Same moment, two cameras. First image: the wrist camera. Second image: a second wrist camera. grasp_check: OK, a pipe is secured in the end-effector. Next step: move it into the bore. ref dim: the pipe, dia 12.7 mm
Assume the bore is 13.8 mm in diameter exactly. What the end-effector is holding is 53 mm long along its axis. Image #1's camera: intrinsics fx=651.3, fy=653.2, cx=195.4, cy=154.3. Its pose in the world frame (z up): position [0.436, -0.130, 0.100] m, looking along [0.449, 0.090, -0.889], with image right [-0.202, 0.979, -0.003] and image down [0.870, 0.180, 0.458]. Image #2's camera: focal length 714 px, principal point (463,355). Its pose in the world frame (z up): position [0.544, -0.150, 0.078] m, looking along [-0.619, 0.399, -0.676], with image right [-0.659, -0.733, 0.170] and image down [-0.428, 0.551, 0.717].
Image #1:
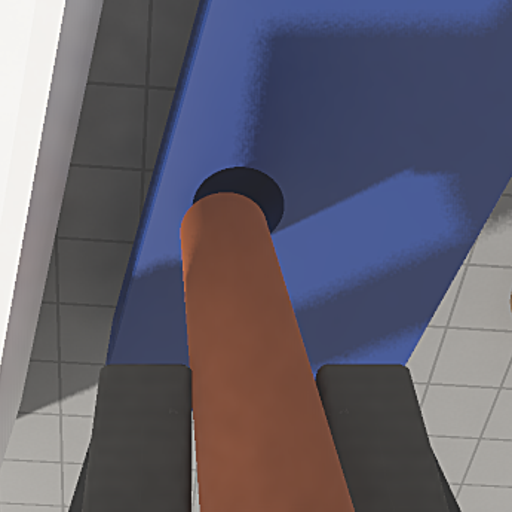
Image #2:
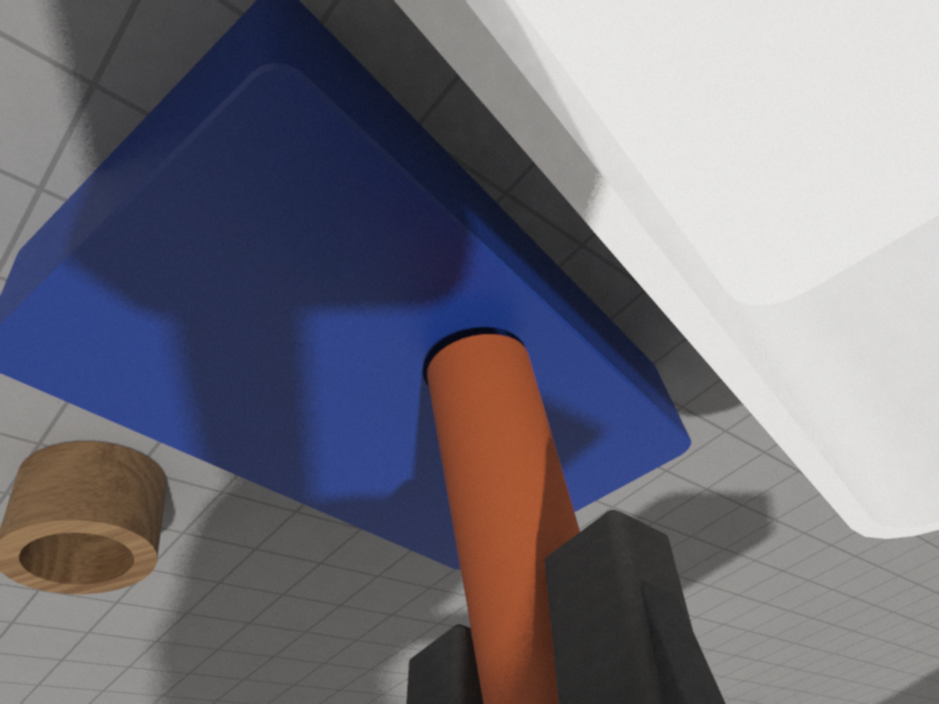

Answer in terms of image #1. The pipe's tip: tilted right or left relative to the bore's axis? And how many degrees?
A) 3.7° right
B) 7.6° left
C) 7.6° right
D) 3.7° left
D

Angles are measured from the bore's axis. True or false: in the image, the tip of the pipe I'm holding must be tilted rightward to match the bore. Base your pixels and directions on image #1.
True

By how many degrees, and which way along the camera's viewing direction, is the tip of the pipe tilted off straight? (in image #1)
2.0° away from the camera

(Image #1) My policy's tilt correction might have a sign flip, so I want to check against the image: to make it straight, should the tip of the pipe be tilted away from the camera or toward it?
The tip should be tilted toward the camera.

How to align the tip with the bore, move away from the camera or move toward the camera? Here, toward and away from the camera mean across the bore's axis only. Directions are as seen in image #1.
toward

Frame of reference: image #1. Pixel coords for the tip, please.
(223,230)

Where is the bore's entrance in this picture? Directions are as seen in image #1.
(238,207)

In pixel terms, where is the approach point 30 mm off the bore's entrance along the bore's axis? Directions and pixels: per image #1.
(253,354)

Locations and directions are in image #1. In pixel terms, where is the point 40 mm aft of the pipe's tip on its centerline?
(266,463)

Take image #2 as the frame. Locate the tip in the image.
(478,368)

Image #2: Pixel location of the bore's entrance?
(475,365)

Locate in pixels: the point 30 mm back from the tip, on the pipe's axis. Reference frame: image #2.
(534,610)

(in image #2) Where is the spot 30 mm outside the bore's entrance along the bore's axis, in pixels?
(529,582)

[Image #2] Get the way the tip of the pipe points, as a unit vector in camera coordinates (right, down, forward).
[-0.17, -0.77, 0.62]

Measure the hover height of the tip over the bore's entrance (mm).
3.3 mm

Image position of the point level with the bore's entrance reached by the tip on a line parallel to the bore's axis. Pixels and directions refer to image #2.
(473,349)

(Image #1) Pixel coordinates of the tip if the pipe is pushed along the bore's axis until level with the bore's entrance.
(222,218)

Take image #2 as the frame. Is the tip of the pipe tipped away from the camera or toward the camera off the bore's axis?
toward

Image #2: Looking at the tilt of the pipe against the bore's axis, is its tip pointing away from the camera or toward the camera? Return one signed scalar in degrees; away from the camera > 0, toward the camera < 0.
-4.1
